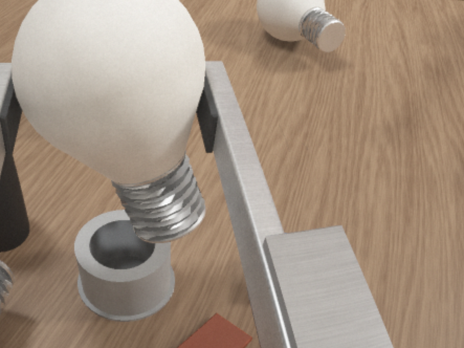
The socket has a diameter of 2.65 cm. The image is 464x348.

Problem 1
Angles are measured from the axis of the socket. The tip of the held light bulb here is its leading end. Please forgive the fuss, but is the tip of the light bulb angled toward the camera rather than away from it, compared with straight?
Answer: Yes
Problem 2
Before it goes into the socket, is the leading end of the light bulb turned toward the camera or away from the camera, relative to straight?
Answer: toward
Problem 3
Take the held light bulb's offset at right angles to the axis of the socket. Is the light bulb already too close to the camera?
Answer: Yes
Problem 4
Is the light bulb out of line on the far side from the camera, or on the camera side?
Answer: On the camera side, 15 mm.
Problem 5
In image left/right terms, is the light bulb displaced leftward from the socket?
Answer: No
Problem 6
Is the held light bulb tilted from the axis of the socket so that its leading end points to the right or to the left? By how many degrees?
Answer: 16° right
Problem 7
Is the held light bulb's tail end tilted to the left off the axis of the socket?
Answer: Yes
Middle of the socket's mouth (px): [122, 243]
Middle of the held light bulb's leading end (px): [170, 219]
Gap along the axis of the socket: 31 mm
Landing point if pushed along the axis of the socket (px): [170, 271]
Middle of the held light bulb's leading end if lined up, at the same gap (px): [116, 191]
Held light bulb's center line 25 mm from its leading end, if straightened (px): [170, 166]
